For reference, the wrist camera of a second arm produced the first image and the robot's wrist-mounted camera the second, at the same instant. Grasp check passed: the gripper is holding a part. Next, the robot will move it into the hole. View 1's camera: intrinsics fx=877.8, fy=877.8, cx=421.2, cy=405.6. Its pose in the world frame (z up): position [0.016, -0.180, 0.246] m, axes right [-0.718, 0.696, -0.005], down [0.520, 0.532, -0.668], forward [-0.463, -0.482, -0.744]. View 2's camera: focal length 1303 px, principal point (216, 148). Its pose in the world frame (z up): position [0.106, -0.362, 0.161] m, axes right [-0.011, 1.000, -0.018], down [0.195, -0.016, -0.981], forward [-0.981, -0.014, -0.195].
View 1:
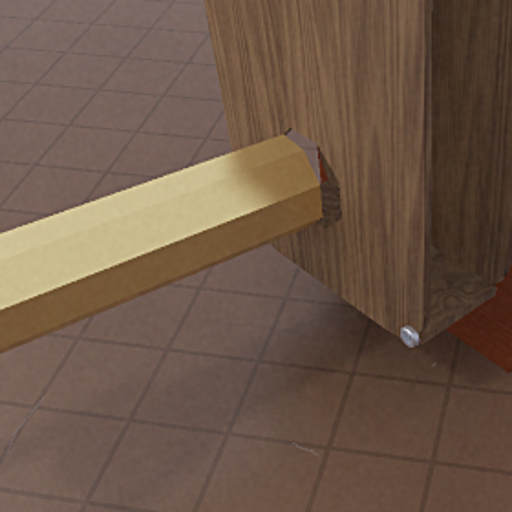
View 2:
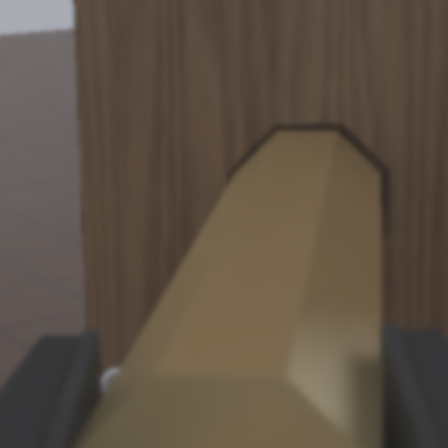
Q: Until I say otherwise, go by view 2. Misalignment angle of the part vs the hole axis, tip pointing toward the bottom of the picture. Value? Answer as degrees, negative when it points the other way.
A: 2
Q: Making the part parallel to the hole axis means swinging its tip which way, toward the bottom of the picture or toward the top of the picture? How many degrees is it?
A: 2° up
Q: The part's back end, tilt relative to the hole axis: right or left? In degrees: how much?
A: 6° left
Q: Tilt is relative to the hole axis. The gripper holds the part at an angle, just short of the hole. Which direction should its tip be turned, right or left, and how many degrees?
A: Left, 6 degrees
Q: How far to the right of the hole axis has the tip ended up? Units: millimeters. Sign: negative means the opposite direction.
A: 0
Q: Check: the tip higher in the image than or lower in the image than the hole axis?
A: higher
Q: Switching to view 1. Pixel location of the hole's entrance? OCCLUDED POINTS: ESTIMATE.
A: (308, 180)
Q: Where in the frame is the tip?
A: (297, 181)
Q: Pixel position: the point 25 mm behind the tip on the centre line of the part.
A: (214, 213)
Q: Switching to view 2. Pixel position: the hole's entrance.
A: (308, 203)
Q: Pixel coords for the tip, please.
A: (307, 203)
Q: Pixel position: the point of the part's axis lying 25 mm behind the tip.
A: (298, 238)
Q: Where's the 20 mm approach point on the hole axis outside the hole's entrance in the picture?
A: (316, 234)
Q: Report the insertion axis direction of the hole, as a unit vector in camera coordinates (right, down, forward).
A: [0.01, -0.19, 0.98]
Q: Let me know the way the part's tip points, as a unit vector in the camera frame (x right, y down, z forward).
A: [0.12, -0.16, 0.98]
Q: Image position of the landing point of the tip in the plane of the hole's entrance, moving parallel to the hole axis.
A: (306, 198)
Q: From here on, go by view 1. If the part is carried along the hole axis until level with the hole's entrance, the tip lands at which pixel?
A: (307, 176)
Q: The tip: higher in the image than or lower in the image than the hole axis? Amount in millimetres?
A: 1 mm higher
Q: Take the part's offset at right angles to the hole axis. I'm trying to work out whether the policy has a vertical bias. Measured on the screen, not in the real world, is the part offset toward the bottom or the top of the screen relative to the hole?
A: Top
